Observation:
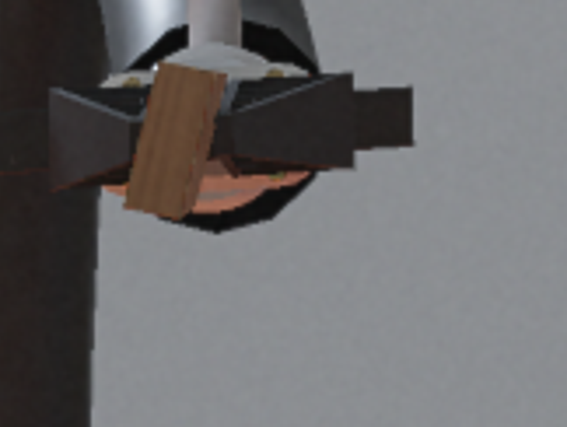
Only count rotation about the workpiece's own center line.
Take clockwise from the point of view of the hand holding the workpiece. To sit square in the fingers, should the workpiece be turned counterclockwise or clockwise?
Clockwise

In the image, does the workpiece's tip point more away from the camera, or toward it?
Toward

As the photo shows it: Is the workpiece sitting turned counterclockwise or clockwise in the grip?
Clockwise
